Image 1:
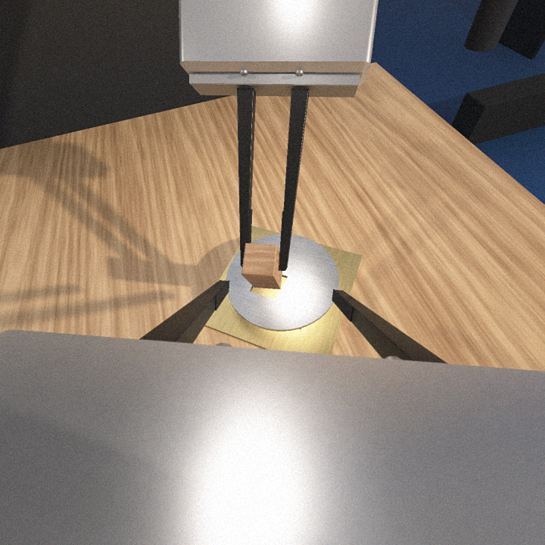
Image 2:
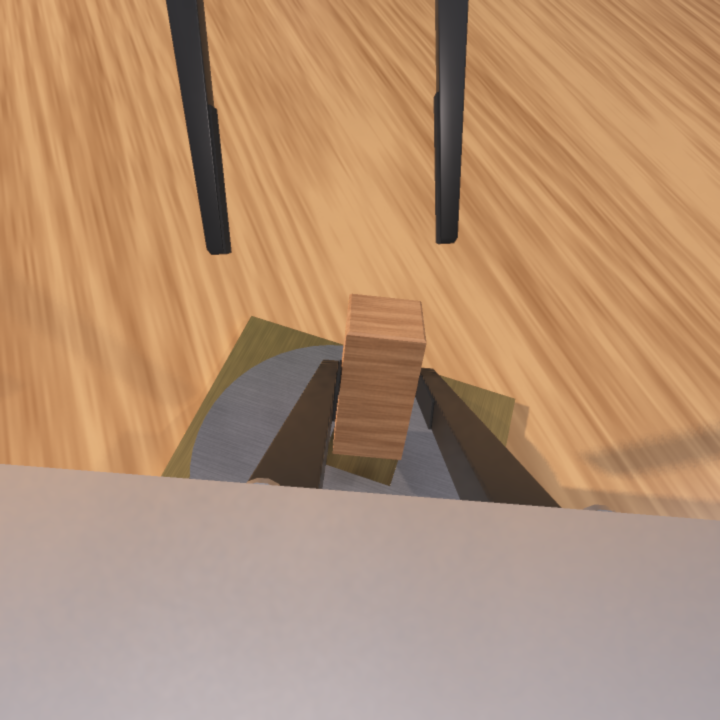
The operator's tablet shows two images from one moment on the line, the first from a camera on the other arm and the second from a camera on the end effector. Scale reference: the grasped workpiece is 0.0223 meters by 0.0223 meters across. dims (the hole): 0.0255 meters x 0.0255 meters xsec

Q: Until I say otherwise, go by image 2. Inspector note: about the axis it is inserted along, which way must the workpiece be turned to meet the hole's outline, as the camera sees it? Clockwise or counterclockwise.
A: clockwise

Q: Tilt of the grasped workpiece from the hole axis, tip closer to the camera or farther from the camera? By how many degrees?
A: closer, 20 deg

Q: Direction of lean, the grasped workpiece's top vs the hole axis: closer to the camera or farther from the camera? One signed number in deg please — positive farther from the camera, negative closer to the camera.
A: 20

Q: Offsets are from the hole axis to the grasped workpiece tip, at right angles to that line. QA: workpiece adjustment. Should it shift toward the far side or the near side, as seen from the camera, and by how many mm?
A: Far side, 1.8 mm

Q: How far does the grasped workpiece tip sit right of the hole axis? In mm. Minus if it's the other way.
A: -0.2

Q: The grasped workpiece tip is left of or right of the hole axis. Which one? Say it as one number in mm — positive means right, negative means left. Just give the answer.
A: -0.2
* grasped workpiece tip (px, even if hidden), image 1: (268, 275)
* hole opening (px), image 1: (268, 283)
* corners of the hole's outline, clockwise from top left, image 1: (261, 268), (287, 276), (277, 300), (249, 291)
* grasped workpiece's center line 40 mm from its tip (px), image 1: (261, 262)
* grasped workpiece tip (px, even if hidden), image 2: (367, 434)
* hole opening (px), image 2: (366, 442)
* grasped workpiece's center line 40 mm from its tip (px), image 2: (382, 337)
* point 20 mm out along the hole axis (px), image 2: (371, 416)
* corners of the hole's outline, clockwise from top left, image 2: (343, 402), (409, 424), (390, 486), (320, 462)
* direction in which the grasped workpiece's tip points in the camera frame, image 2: [-0.11, 0.80, 0.59]
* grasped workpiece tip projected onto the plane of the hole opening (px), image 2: (364, 447)
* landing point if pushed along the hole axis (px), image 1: (269, 282)

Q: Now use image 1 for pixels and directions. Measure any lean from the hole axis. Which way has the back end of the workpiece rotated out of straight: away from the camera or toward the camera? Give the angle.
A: Toward the camera, 19°

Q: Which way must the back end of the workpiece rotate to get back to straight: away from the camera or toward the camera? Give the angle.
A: Away from the camera, 19°
